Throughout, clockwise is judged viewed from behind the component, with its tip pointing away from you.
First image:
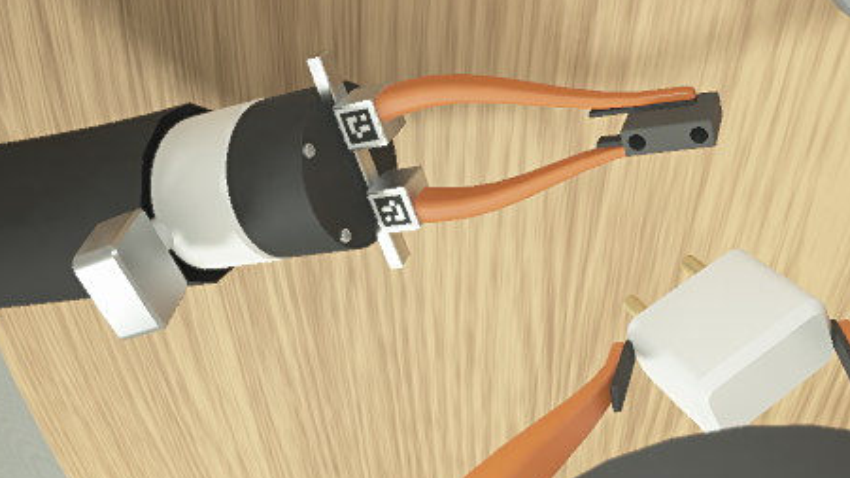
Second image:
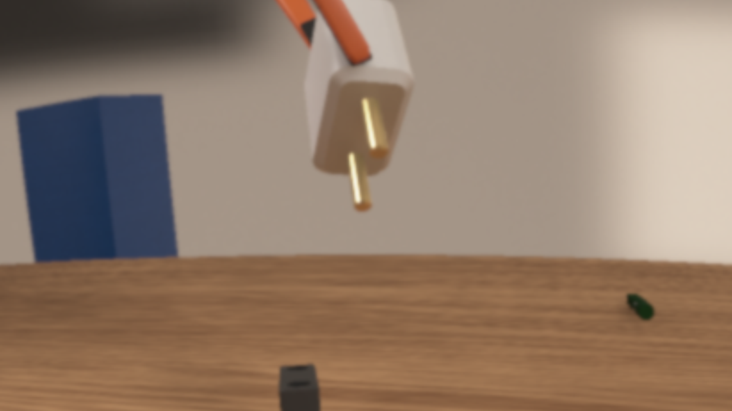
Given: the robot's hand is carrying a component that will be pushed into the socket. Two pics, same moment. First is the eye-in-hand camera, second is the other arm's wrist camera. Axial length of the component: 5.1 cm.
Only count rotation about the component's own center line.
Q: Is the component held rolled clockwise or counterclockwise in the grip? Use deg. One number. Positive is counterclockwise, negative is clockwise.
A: 14
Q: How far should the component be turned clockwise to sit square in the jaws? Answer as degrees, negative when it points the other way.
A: 14
